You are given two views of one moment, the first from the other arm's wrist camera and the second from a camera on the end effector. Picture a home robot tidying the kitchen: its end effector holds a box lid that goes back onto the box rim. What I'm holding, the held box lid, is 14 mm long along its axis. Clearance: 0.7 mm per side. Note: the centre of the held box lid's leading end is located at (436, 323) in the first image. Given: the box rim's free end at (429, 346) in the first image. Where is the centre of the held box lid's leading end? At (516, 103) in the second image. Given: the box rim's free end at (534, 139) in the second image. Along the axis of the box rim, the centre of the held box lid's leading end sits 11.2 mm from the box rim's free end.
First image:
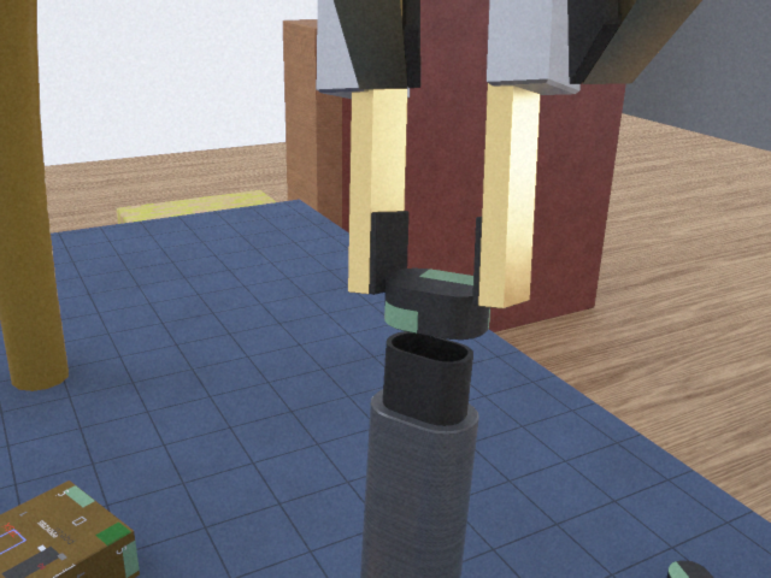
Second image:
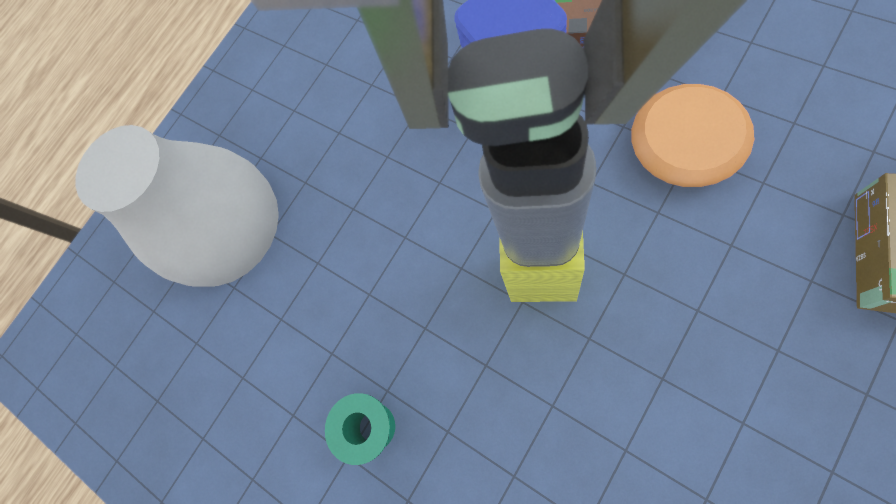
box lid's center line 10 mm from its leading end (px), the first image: (437, 293)
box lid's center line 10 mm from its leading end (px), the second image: (516, 83)
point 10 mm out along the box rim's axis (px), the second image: (533, 122)
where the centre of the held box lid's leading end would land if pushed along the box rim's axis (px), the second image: (519, 123)
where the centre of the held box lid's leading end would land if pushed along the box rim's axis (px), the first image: (433, 355)

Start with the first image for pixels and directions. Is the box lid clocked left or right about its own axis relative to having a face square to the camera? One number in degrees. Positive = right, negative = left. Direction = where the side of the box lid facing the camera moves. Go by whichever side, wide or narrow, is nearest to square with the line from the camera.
-21

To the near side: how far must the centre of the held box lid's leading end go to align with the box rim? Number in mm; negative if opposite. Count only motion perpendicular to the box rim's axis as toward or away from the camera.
-6

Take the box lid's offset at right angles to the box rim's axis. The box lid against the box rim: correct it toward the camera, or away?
away

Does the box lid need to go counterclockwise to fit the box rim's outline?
No

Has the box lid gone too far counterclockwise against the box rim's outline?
Yes

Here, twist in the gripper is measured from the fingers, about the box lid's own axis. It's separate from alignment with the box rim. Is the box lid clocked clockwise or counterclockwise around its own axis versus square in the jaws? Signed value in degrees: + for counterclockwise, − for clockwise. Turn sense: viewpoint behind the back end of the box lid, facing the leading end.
5
